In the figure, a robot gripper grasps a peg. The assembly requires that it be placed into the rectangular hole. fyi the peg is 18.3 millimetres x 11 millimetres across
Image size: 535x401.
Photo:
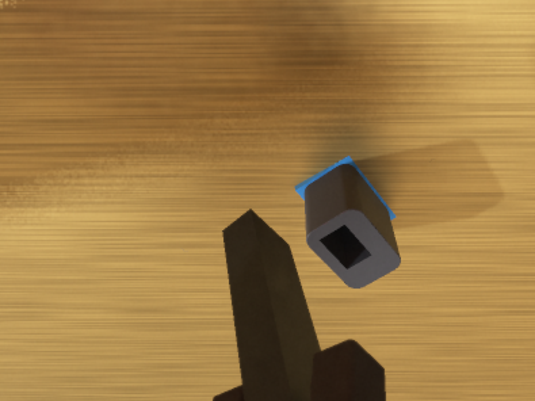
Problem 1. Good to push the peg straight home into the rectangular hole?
Not yet. Swing the peg's back end 10 degrees left and 3 degrees away from the camera, pivoting on its tip. Move the peg 30.9 mm right and 32.8 mm away from the camera. Then slide it straight in.
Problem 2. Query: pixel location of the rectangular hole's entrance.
(345, 247)
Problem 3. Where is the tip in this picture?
(256, 237)
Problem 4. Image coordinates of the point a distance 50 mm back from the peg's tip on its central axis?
(282, 356)
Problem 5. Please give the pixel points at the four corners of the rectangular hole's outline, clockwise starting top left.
(318, 240), (344, 224), (371, 255), (346, 269)
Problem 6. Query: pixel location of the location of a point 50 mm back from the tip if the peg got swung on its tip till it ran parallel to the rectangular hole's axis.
(246, 368)
